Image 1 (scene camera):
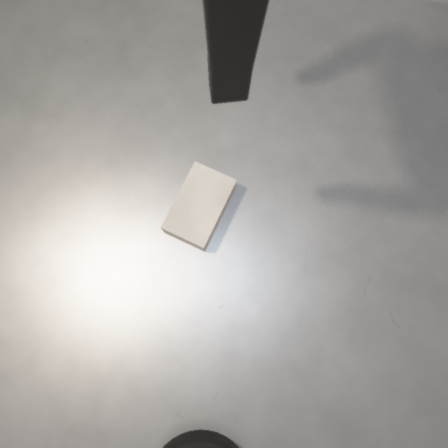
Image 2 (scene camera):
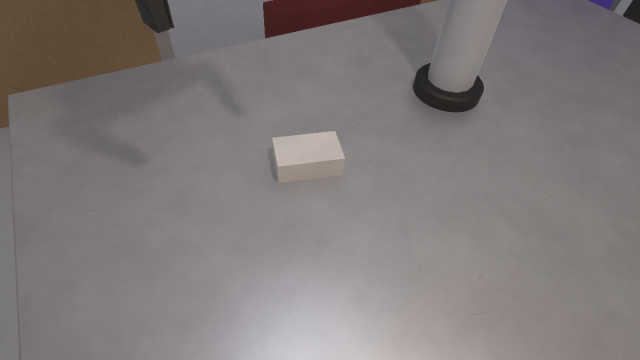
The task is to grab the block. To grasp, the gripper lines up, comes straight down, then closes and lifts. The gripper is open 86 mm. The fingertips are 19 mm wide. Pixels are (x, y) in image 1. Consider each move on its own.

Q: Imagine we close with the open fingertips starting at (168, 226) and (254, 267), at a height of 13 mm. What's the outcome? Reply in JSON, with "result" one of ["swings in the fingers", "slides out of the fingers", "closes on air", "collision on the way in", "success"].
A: {"result": "collision on the way in"}

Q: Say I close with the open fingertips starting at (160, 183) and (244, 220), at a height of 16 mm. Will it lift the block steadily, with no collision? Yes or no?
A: Yes

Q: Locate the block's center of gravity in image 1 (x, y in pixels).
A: (199, 207)
